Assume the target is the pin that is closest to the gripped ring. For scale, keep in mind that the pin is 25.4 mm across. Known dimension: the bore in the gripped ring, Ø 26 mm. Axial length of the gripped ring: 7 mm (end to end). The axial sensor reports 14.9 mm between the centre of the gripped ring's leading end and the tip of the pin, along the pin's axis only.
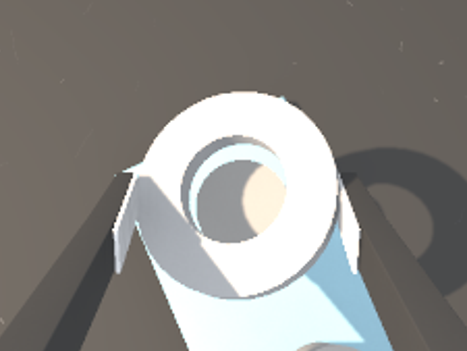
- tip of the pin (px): (242, 205)
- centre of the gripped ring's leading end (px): (239, 194)
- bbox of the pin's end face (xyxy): [195, 159, 290, 254]
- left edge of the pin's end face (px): (195, 205)
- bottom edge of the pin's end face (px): (243, 254)
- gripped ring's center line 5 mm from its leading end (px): (234, 189)
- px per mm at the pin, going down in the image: 3.7
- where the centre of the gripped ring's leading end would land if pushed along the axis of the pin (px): (239, 205)
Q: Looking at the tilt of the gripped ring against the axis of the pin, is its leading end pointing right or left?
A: right
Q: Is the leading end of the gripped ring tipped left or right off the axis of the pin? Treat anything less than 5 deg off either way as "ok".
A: right
